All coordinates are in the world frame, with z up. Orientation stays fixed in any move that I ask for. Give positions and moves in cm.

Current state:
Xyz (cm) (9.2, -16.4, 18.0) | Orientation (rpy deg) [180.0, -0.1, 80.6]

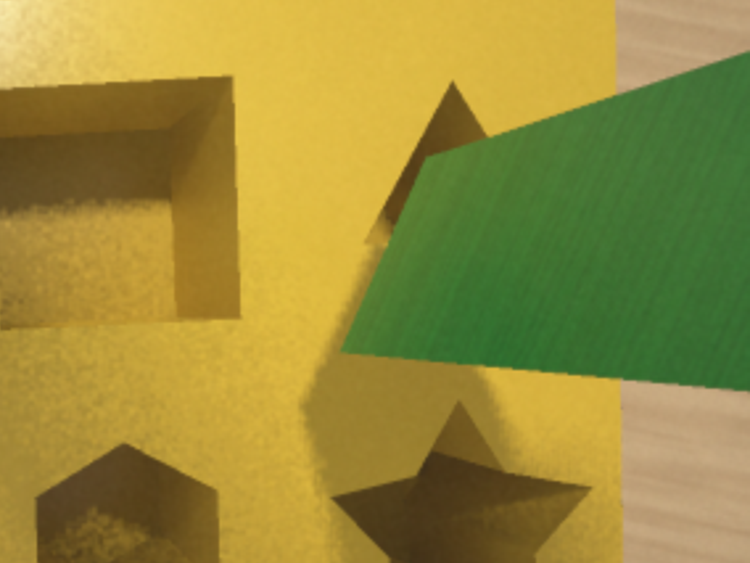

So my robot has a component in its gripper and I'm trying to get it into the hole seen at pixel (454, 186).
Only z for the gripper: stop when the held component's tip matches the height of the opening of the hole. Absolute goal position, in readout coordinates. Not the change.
(9.2, -16.4, 14.8)
